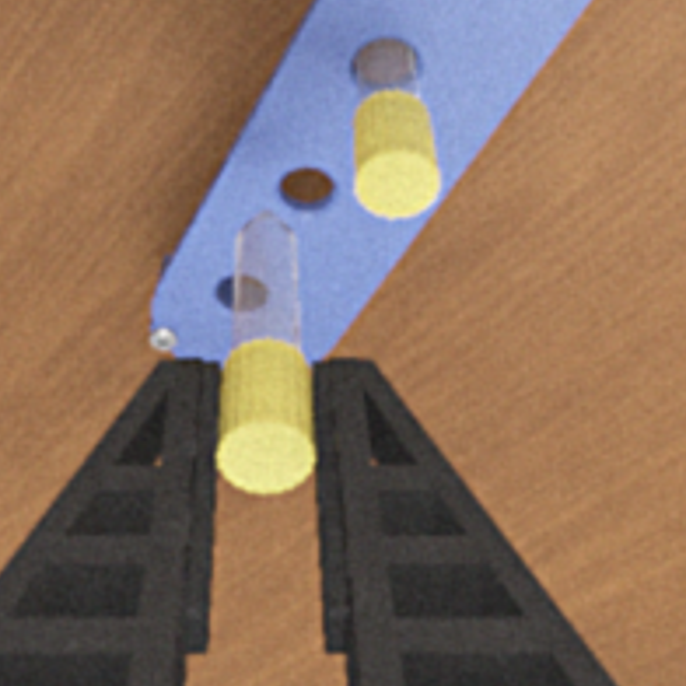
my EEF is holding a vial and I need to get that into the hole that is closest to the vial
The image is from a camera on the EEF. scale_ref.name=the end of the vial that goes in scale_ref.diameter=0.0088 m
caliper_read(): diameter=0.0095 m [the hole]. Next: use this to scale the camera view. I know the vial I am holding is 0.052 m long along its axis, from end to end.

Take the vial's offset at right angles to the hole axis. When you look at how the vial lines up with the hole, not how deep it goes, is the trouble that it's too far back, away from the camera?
No

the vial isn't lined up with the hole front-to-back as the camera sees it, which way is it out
forward, toward the camera

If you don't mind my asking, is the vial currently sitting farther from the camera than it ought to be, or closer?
closer

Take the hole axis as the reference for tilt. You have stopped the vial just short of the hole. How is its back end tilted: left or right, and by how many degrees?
Right, 2.0°

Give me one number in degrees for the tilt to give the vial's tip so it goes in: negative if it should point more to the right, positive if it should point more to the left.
-2.0°

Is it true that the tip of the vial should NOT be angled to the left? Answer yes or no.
yes

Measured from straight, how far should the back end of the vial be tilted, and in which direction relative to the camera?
7.7°, away from the camera

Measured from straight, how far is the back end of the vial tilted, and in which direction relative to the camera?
7.7°, toward the camera

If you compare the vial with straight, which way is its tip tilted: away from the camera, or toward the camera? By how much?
Away from the camera, 7.7 degrees

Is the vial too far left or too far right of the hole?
left
